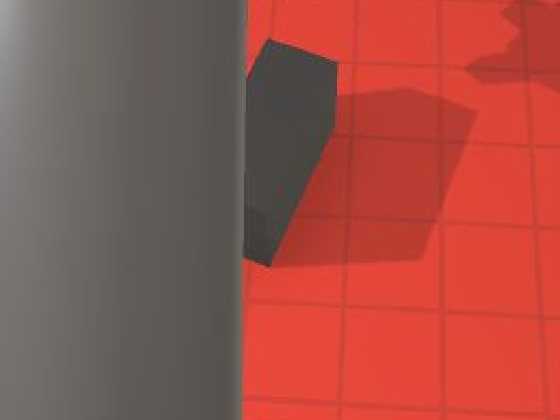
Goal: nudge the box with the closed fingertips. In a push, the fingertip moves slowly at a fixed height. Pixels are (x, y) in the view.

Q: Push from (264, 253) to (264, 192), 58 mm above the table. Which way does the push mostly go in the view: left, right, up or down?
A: up

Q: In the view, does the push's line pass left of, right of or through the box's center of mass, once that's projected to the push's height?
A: Through it

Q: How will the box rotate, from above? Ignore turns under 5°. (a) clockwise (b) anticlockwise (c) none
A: c
